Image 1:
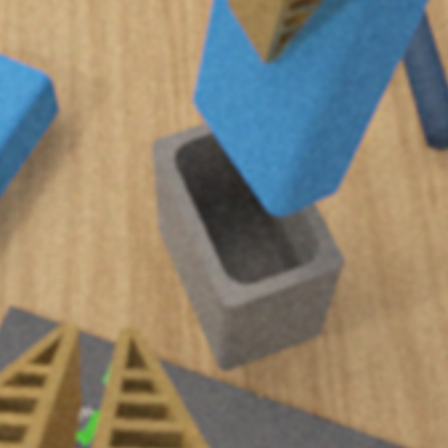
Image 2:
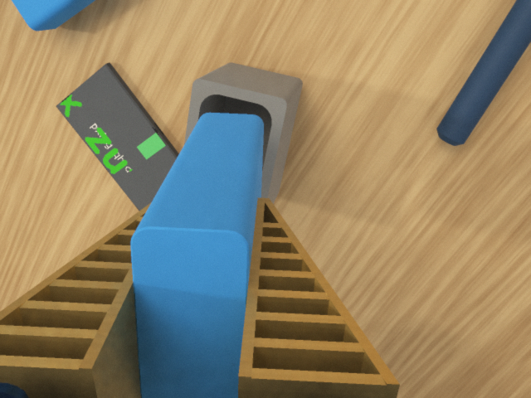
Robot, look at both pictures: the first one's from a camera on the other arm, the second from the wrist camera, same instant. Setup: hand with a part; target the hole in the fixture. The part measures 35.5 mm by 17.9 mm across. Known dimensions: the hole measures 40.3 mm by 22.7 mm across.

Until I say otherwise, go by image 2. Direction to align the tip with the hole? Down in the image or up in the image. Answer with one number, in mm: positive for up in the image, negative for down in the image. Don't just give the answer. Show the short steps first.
Tip at (230, 174), hole at (227, 161)
Gap along the axis ≈ 16.8 mm
Pushed straight in, it lands at (243, 157)
Its miss has a component of 4.7 px up in the image
Scale that way ≈ 3.06 px/mm
Offset = 4.7 / 3.06 = 1.5 mm
Answer: -1.5
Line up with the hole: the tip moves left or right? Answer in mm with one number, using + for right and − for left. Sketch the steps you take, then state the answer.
Tip at (230, 174), hole at (227, 161)
Gap along the axis ≈ 16.8 mm
Pushed straight in, it lands at (243, 157)
Its miss has a component of 16.0 px right
Scale that way ≈ 3.12 px/mm
Offset = 16.0 / 3.12 = 5.1 mm
Answer: -5.1
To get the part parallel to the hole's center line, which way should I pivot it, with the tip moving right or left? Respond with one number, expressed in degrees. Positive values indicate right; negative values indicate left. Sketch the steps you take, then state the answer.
Tip at (230, 174)
50 mm back along its center line: (207, 262)
If it were straight, that would be at (169, 255)
The difference has a component of 37.7 px right
At about 4.89 px/mm, that's 37.7 / 4.89 = 7.7 mm
Its back end leans asin(7.7 / 50) = 9° that way, so its tip points left
Answer: 9
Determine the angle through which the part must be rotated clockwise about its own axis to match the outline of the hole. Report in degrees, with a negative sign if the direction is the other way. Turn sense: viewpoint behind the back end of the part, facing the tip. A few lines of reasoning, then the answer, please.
Across its tip, its midline runs from (198, 173) to (262, 176)
Matched to the hole, that would run from (199, 168) to (261, 180)
So it's rolled about 9° counterclockwise
Answer: 9
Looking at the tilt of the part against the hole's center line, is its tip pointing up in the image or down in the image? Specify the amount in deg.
Up, 1 degree
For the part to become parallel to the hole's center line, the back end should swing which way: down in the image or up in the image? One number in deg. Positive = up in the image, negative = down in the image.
1
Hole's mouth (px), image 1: (245, 201)
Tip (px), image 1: (264, 142)
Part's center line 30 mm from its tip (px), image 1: (298, 39)
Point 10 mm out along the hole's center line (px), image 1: (247, 176)
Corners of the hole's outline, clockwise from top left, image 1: (167, 147), (256, 118), (327, 257), (233, 291)
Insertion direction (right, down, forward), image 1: [0.02, 0.39, 0.92]
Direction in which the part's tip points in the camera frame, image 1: [-0.13, 0.45, 0.89]
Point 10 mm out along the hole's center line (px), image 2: (219, 171)
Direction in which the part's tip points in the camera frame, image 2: [0.03, -0.39, 0.92]
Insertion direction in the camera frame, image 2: [0.18, -0.36, 0.92]
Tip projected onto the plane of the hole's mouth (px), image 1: (259, 185)
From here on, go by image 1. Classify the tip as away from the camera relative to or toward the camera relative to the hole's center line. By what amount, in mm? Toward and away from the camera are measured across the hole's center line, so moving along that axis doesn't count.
Away, 4.4 mm
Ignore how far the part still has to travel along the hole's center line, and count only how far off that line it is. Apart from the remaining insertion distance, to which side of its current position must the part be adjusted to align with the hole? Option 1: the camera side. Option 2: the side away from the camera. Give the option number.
1
